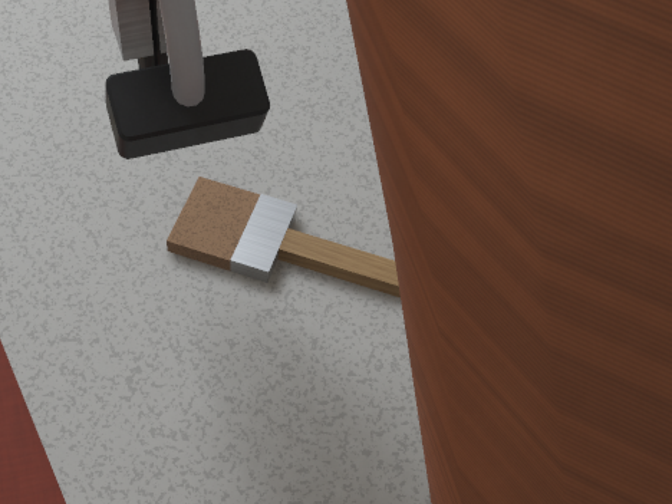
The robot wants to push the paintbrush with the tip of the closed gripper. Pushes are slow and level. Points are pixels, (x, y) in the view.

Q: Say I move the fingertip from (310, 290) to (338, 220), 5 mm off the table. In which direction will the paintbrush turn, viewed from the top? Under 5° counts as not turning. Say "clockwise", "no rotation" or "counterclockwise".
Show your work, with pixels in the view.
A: In the view, it goes mostly up.
The center of mass is at (286, 244).
The push's line passes right of the center of mass.
Pushing up, right of the center of mass, turns it counterclockwise.
Answer: counterclockwise
